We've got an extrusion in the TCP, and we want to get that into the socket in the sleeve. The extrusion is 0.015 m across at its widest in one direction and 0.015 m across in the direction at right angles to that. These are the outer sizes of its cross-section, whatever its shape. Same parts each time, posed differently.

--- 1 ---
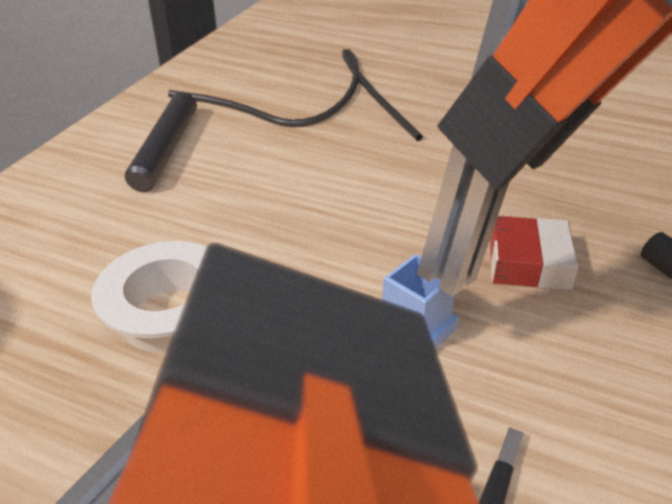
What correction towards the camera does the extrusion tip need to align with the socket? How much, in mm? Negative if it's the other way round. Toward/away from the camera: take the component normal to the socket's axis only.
-6.5
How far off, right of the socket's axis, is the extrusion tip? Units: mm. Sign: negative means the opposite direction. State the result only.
9.1
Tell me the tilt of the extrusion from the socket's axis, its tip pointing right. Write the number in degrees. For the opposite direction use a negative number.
-8
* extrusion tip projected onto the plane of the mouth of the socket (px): (444, 291)

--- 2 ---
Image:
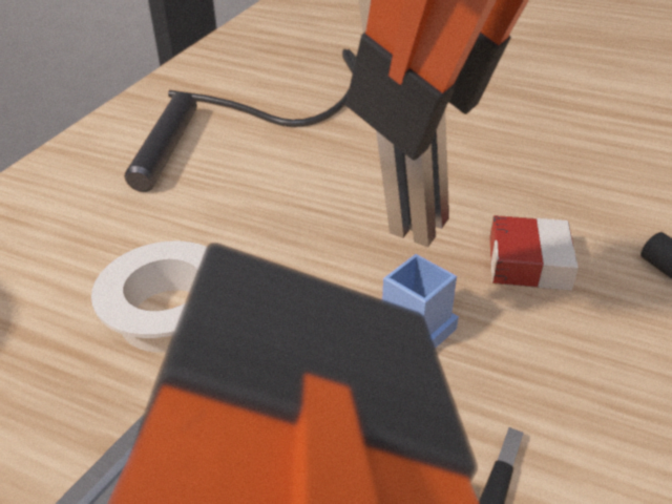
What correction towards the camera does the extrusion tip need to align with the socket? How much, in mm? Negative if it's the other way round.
1.5
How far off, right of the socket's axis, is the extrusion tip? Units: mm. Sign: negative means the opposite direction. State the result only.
-1.9
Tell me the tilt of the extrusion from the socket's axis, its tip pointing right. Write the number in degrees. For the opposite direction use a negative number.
7
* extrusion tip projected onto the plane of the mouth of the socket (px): (415, 273)

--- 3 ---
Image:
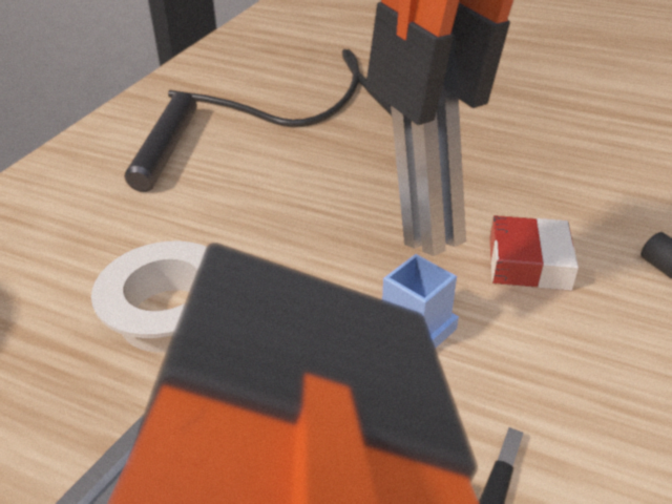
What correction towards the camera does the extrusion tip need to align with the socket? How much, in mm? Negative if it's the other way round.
-1.1
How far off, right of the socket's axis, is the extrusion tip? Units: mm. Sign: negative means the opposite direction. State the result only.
3.9
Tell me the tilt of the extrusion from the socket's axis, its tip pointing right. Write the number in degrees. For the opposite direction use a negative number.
10
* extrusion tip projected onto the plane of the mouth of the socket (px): (431, 279)

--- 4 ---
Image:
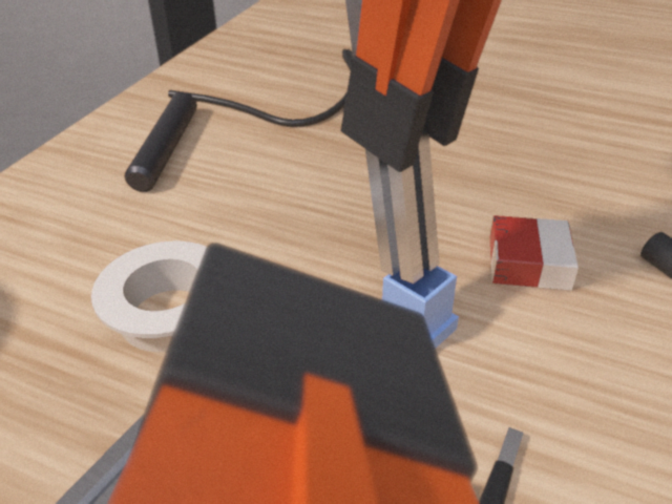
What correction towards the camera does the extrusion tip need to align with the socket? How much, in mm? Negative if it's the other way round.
2.2
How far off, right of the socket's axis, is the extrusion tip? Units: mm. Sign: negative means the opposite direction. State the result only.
-3.9
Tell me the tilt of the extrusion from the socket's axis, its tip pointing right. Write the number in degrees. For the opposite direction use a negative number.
9
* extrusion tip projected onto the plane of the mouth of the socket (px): (410, 271)

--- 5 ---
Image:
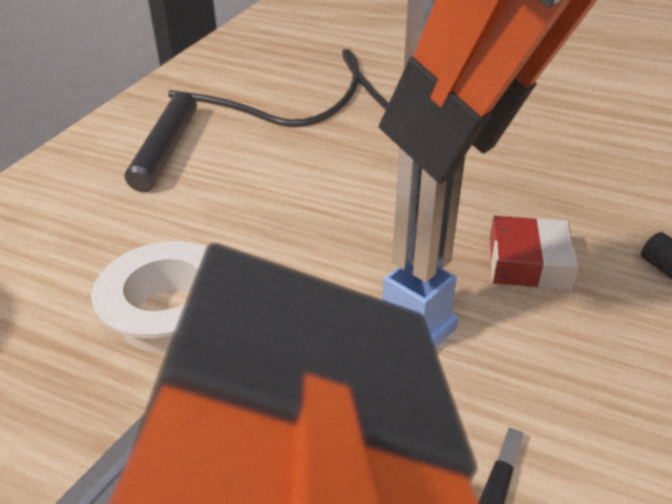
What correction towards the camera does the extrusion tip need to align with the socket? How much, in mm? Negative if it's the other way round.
0.0
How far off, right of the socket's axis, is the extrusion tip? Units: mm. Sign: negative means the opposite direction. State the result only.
0.0
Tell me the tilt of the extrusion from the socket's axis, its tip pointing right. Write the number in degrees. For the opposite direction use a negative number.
0
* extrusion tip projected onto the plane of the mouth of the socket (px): (420, 276)

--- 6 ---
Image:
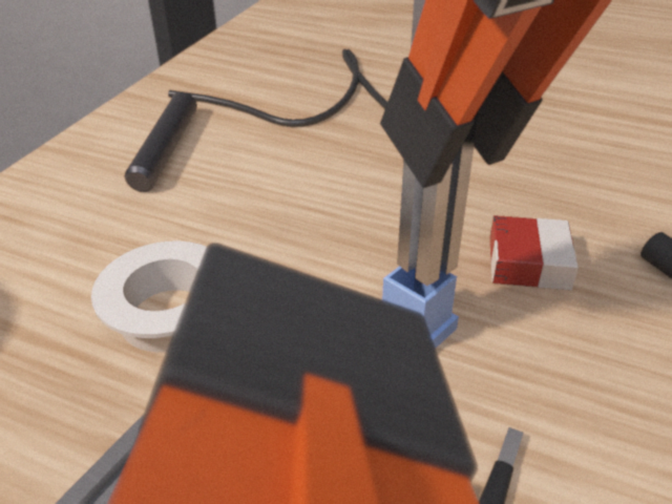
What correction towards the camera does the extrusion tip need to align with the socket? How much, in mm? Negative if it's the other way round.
-1.3
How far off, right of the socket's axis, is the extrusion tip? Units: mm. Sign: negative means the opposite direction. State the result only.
1.9
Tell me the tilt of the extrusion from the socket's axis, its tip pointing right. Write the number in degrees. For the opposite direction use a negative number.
0
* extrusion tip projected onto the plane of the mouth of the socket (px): (425, 279)

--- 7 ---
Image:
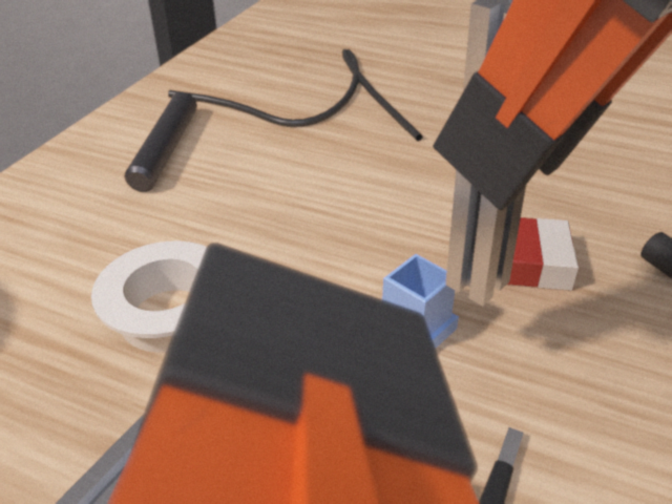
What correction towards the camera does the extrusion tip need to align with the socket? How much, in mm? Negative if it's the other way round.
-11.3
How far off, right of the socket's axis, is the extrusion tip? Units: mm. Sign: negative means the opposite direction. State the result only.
19.6
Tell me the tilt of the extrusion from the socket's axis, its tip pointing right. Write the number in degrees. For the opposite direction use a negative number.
2
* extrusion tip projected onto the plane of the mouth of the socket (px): (473, 305)

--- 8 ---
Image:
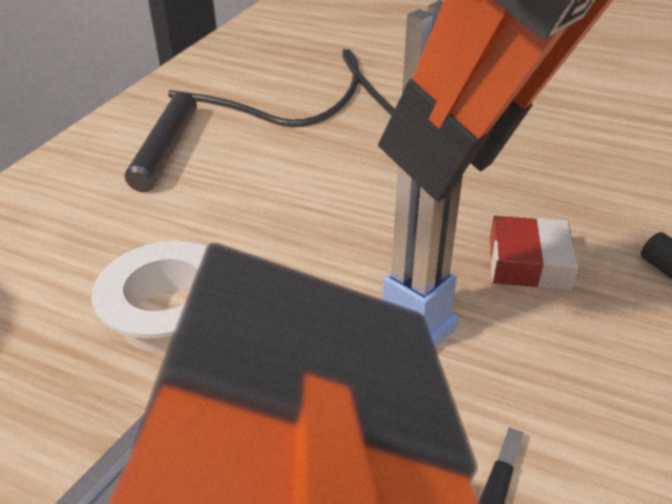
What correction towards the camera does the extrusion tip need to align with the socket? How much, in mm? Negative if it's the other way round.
0.1
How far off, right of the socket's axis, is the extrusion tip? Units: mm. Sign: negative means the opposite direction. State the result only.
0.0
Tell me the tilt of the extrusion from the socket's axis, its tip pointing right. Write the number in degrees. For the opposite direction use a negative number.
0
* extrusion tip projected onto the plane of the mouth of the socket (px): (420, 276)
